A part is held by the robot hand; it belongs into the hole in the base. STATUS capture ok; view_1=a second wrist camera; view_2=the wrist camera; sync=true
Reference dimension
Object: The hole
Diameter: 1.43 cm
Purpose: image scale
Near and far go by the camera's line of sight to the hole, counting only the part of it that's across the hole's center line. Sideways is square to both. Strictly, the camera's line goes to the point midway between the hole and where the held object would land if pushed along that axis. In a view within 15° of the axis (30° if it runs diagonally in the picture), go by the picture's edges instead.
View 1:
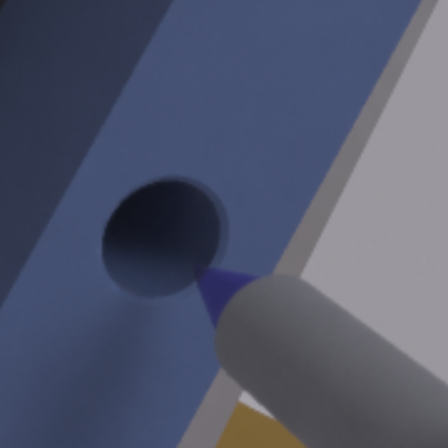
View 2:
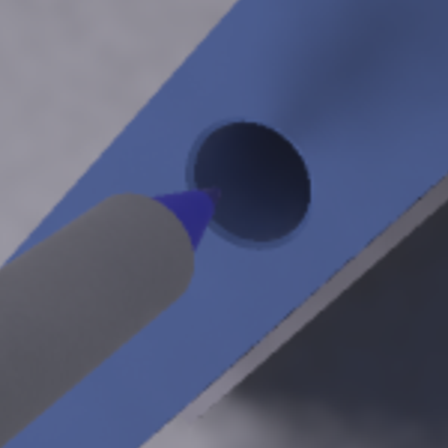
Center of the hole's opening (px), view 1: (165, 241)
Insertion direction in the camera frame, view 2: [0.60, -0.24, 0.76]
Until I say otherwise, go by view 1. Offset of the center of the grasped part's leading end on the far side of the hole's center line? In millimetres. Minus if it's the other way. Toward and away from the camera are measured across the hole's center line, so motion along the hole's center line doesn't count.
1.2
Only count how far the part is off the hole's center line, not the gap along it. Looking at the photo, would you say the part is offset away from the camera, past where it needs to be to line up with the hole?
Yes
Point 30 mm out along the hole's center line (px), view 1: (289, 335)
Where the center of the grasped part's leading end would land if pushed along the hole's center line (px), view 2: (244, 173)
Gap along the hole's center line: 7.3 mm
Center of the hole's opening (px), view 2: (248, 184)
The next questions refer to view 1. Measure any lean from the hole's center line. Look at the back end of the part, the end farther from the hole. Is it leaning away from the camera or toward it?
Toward it
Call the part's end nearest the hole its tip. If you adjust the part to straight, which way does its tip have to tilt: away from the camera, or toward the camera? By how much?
Toward the camera, 2 degrees
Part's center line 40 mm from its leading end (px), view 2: (29, 332)
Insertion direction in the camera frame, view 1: [-0.63, -0.28, 0.72]
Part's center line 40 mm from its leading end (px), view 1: (372, 413)
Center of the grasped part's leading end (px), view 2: (216, 192)
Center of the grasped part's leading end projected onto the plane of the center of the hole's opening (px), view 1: (170, 249)
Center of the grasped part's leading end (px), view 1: (197, 270)
